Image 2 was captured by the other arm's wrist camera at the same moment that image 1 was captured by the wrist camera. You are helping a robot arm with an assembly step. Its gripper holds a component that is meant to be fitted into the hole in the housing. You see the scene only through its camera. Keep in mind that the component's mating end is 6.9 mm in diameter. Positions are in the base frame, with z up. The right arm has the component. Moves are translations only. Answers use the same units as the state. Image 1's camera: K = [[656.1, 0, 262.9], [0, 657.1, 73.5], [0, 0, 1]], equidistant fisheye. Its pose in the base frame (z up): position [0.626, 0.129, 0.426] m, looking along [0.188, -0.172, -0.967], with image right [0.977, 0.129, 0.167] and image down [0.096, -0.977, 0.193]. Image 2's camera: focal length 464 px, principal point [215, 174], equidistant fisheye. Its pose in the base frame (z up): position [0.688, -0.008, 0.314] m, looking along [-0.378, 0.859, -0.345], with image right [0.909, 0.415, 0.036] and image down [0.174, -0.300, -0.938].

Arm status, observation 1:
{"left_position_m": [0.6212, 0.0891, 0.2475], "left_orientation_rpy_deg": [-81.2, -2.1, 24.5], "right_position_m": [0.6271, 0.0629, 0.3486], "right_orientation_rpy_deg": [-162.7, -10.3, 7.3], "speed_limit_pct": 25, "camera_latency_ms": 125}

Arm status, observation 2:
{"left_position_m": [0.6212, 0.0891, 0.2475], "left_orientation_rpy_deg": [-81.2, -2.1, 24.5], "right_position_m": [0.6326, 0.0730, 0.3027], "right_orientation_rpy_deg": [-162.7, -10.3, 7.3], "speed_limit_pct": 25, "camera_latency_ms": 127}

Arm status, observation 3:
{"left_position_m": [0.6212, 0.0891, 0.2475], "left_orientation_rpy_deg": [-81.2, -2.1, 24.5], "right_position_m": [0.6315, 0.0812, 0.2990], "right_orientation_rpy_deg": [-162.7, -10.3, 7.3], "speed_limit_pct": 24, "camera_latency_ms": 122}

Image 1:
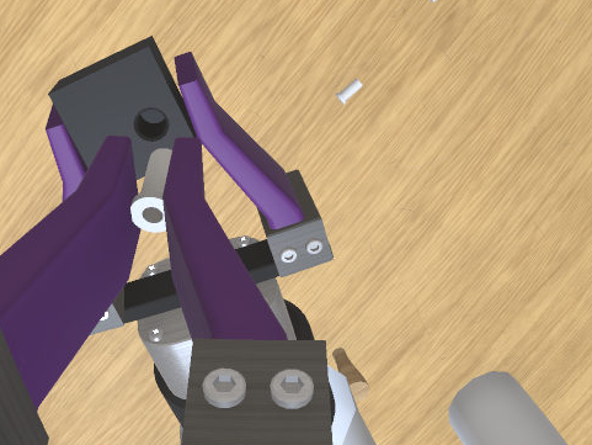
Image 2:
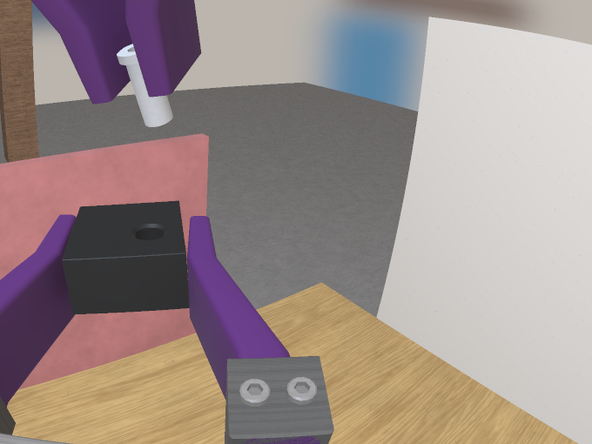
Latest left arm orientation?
[-81.2, -2.1, 24.5]
